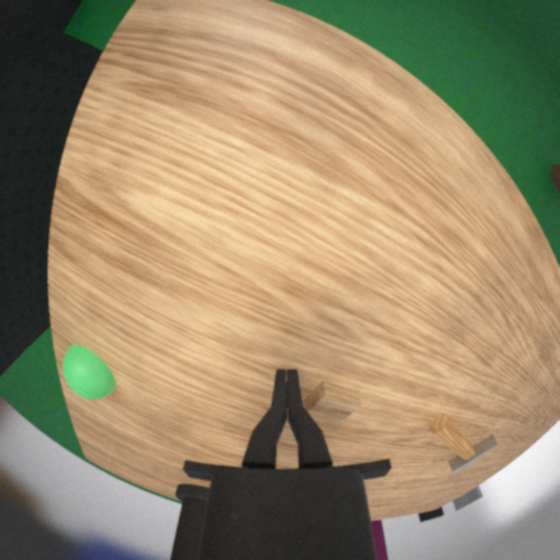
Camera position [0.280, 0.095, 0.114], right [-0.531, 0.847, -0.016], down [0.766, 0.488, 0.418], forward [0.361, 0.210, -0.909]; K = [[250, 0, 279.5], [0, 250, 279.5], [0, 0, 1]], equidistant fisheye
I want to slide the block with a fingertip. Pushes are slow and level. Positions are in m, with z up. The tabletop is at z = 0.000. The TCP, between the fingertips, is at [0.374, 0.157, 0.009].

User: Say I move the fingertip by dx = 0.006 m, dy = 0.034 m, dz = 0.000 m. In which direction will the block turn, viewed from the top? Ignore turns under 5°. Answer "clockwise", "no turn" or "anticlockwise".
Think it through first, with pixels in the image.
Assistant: The push goes from [286, 378] to [323, 400].
In the image, it goes mostly right.
The center of mass is at [332, 402].
The push's line passes through the center of mass.
Pushing right, through the center of mass, slides it with almost no turn.
Answer: no turn
